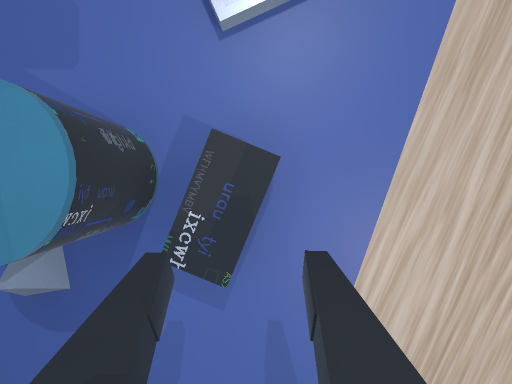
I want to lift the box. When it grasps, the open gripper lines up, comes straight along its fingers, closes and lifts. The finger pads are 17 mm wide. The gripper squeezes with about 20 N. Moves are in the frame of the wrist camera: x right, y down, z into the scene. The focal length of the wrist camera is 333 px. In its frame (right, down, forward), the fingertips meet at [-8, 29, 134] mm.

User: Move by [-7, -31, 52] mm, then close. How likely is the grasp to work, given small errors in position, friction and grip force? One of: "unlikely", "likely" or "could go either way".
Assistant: unlikely

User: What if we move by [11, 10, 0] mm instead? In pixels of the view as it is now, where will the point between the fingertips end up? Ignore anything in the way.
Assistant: [264, 289]

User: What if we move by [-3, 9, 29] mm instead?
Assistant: [234, 270]
